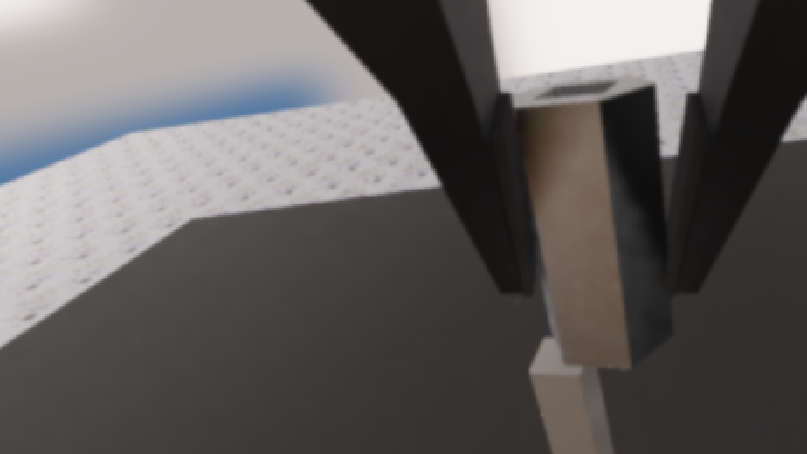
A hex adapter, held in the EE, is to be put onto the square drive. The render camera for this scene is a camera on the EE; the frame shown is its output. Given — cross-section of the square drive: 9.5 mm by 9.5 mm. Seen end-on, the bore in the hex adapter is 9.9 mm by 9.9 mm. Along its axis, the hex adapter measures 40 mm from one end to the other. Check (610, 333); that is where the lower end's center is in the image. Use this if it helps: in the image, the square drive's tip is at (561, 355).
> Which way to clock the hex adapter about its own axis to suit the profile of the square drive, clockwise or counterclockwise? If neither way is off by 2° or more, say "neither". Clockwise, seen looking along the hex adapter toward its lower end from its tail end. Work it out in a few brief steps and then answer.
Across its lower end, its midline runs from (555, 331) to (670, 336)
Matched to the square drive, that would run from (554, 331) to (670, 335)
So it's rolled about 1° clockwise
So: neither

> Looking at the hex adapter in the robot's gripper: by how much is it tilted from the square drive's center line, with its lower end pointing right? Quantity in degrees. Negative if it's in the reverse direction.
-2

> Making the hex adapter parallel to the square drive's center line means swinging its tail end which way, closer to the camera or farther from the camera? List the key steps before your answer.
If it were straight, the hex adapter would be seen about 51° from end-on
It's seen about 55° from end-on
Its tail end leans 55 - 51 = 4° farther from the camera, so its lower end points closer to the camera
So: Closer

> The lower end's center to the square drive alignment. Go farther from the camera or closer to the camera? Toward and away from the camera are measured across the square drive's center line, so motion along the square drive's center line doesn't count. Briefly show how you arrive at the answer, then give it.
Lower end at (610, 333), square drive at (561, 355)
Gap along the axis ≈ 5.5 mm
Pushed straight on, it lands at (614, 357)
Its miss has a component of 13.1 px closer to the camera
Scale that way ≈ 3.76 px/mm
Offset = 13.1 / 3.76 = 3.5 mm
So: Farther

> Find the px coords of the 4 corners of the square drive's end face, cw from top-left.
(544, 337), (592, 339), (579, 376), (528, 373)

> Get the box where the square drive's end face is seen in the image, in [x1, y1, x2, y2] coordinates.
[528, 337, 592, 376]

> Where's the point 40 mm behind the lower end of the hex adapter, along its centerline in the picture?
(577, 91)
